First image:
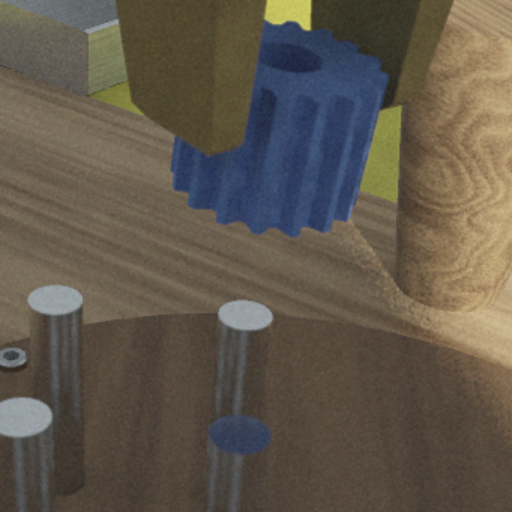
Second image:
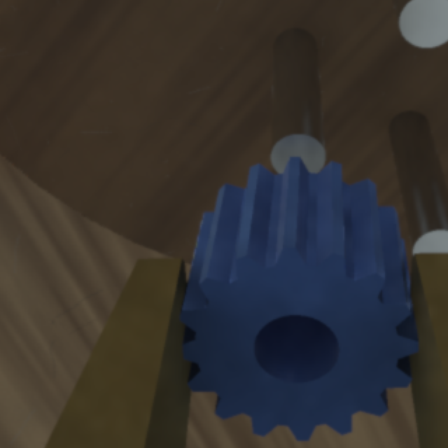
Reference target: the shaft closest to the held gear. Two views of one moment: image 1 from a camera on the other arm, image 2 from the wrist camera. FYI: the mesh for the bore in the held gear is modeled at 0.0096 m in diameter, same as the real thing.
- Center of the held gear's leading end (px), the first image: (263, 186)
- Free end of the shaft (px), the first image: (245, 315)
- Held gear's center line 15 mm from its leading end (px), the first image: (282, 87)
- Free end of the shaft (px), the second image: (298, 157)
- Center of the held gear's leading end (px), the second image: (300, 246)
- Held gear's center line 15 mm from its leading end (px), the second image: (297, 323)
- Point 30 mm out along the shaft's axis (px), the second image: (301, 293)
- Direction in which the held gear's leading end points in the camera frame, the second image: [0.03, -0.37, 0.93]
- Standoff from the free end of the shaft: 22.6 mm
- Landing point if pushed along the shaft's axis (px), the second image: (298, 150)
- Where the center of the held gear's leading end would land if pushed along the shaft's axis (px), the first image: (250, 318)
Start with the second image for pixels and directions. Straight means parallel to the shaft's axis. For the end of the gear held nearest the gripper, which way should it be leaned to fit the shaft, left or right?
right
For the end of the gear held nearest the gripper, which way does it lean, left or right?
left
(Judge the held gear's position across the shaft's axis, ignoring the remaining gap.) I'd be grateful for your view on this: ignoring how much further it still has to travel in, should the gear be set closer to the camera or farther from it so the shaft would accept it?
farther
